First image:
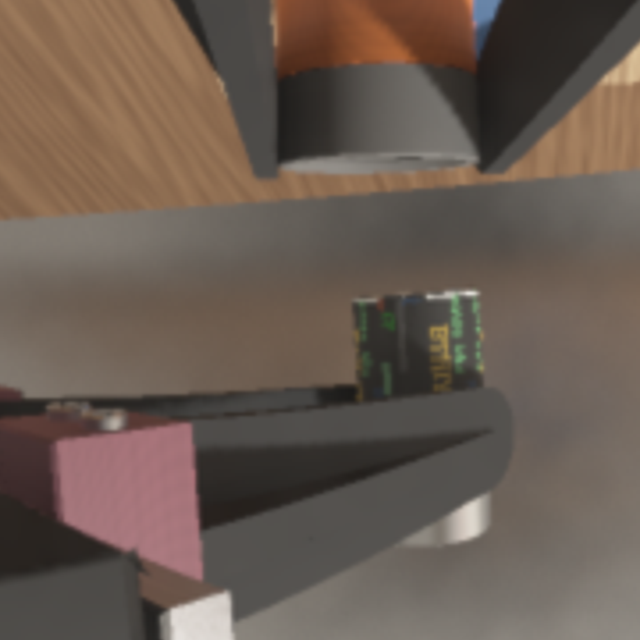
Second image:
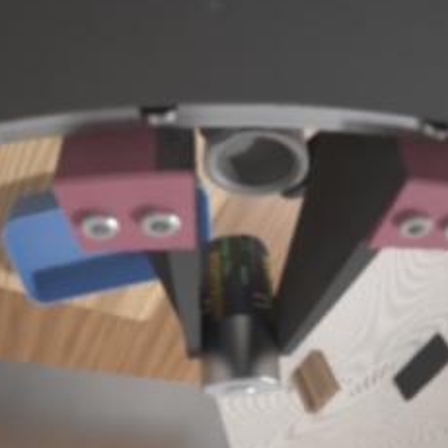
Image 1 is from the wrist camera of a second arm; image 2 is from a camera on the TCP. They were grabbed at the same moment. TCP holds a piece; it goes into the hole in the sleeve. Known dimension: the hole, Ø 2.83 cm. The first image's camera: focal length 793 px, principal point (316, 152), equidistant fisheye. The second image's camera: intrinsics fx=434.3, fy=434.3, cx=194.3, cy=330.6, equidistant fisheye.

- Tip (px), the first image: (415, 293)
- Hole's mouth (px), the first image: (379, 165)
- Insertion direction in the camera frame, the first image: [-0.02, -0.99, 0.10]
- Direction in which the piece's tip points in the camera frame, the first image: [-0.05, -0.98, 0.18]
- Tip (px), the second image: (232, 252)
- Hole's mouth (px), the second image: (255, 167)
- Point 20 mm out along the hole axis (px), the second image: (256, 213)
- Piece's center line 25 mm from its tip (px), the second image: (236, 316)
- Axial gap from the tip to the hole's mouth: 24.9 mm
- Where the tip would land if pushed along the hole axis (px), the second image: (233, 196)
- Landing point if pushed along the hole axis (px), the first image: (412, 172)
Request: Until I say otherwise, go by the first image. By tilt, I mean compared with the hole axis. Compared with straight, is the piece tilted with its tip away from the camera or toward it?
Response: It's tilted with its tip away from the camera.
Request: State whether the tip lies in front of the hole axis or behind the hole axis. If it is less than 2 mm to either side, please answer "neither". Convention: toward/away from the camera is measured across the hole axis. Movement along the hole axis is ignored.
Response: Behind
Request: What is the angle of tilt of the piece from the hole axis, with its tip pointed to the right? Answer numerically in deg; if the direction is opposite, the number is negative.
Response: -2.3
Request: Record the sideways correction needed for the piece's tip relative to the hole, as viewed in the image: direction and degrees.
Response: Right, 2.3°
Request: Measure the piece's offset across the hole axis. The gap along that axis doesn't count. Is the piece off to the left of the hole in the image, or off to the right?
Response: It's off to the right.
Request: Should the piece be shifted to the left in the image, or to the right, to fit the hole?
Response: It should be shifted to the left.
